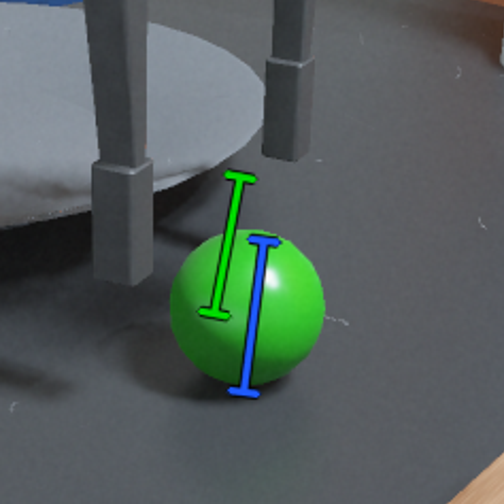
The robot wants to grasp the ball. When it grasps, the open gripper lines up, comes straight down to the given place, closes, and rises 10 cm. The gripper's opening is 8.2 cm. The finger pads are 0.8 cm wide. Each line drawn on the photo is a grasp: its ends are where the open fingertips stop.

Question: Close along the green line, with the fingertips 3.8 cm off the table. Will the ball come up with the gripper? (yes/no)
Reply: no
